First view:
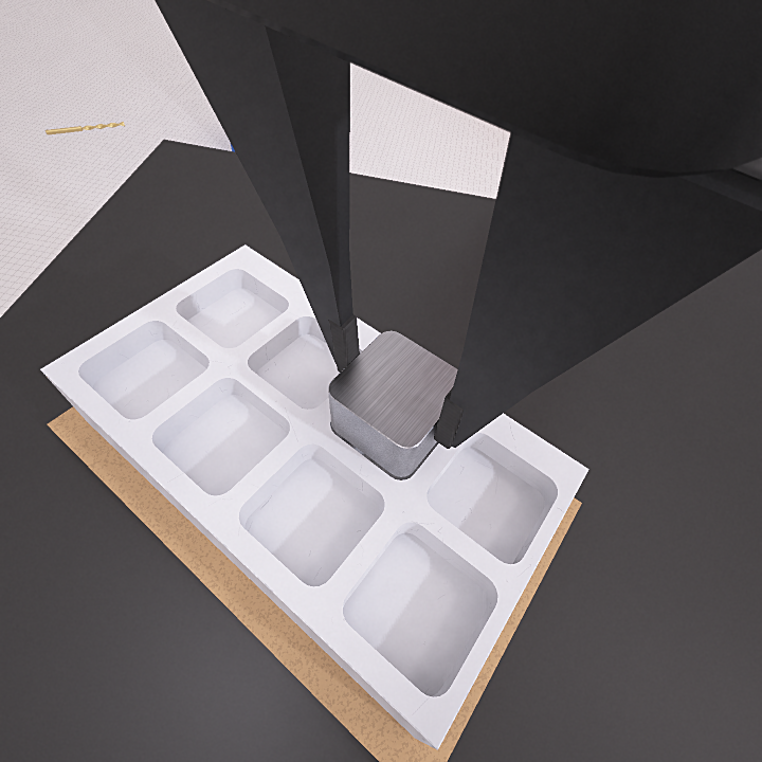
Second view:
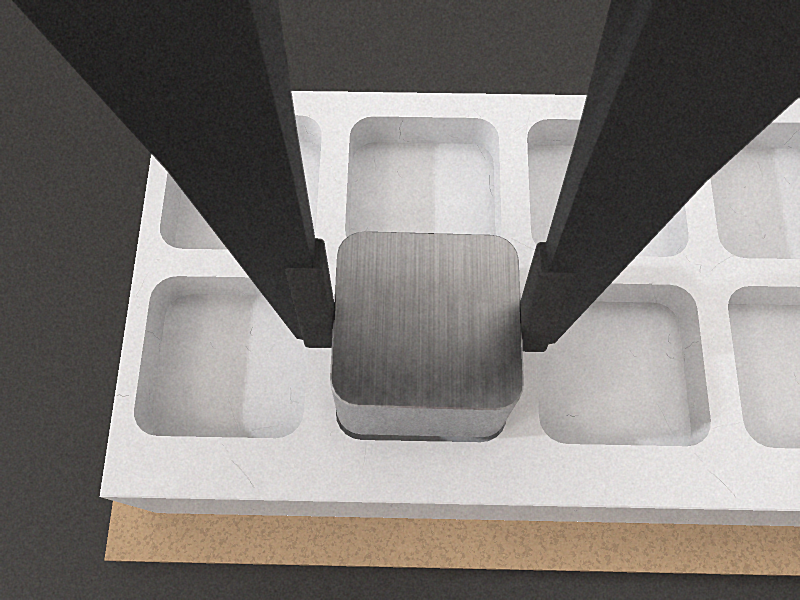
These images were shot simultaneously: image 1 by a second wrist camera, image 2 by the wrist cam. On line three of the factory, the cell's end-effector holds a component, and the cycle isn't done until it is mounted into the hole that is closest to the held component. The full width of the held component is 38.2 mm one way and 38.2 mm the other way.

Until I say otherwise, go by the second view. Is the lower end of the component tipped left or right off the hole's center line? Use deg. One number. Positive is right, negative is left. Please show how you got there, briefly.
Lower end at x=422, y=354
20 mm back along its center line: x=426, y=324
If it were straight, that would be at x=424, y=327
The difference has a component of 1.9 px right
At about 4.8 px/mm, that's 1.9 / 4.8 = 0.4 mm
Its rear end leans asin(0.4 / 20) = 1° that way, so its lower end points left
Answer: -1

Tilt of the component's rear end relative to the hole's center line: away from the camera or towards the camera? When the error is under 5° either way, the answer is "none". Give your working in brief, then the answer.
If it were straight, the component would be seen about 16° from end-on
It's seen about 19° from end-on
Its rear end leans 19 - 16 = 3° away from the camera, so its lower end points towards the camera
Answer: none

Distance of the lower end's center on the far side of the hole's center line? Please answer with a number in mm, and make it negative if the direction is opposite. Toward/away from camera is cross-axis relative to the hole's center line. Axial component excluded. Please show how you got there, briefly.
The second view: lower end at x=422, y=354, hole at x=421, y=357
The first view: lower end at x=393, y=418, hole at x=393, y=421
Let g be the gap along the axis, d the offset away from the second view's camera, and s the offset to the right in the second view
s ≈ 0.0 mm
In the second view it looks 0.7 mm out along the axis: 0.27 g + 0.96 d = 0.7
In the first view it looks 1.0 mm out along the axis: 0.51 g - 0.74 d + 0.43 s = 1.0
Solving: g = 2.1 mm, d = 0.1 mm
Answer: 0.1
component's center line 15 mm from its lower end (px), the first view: x=396, y=398
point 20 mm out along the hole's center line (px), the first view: x=399, y=393
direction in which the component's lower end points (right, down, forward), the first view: [-0.04, 0.56, 0.83]
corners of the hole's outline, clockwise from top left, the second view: x=342, y=278, x=503, y=281, x=507, y=442, x=334, y=439
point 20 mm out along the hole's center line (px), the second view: x=423, y=331
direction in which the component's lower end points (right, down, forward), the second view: [-0.02, 0.38, 0.92]
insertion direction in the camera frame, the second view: [0.00, 0.35, 0.94]
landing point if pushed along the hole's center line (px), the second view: x=421, y=357
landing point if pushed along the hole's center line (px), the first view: x=393, y=421

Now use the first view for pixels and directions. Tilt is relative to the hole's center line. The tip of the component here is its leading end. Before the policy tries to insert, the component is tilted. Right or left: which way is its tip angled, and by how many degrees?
Right, 2 degrees

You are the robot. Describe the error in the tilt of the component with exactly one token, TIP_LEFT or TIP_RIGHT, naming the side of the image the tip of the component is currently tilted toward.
TIP_RIGHT
